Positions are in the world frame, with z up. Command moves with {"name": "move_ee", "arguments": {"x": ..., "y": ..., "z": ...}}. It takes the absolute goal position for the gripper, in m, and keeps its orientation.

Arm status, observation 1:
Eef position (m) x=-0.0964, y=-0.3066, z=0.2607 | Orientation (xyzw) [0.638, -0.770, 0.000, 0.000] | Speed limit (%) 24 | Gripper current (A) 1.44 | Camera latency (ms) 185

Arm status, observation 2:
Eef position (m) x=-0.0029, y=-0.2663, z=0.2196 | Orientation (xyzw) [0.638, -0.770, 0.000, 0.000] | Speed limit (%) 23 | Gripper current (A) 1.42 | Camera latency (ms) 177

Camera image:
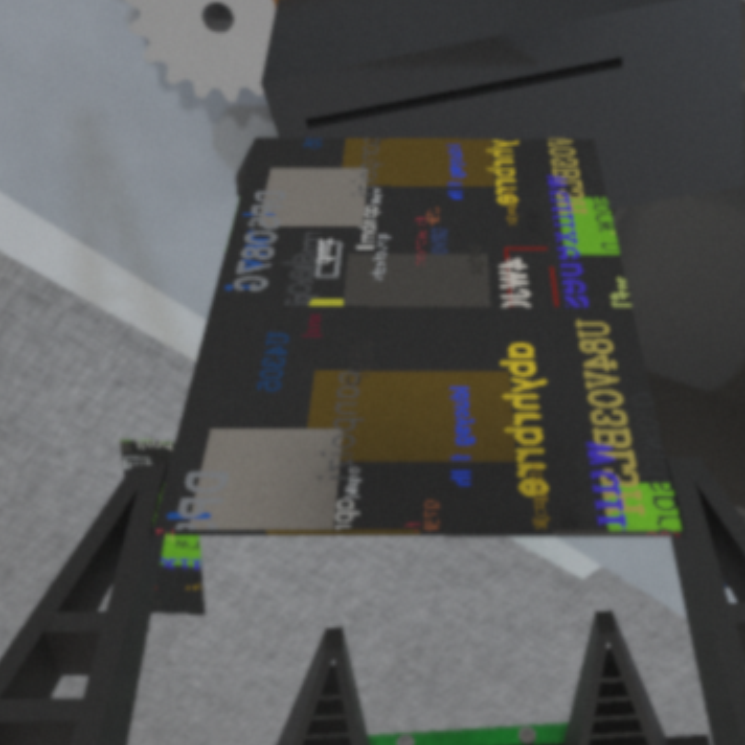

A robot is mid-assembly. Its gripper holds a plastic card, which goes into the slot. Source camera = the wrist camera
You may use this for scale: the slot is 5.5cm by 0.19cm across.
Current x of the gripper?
-0.0029
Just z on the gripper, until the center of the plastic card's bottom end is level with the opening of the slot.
{"name": "move_ee", "arguments": {"x": -0.0029, "y": -0.2663, "z": 0.2023}}
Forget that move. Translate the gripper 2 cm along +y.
{"name": "move_ee", "arguments": {"x": -0.0029, "y": -0.2463, "z": 0.2196}}
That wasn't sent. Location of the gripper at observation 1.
x=-0.0964, y=-0.3066, z=0.2607
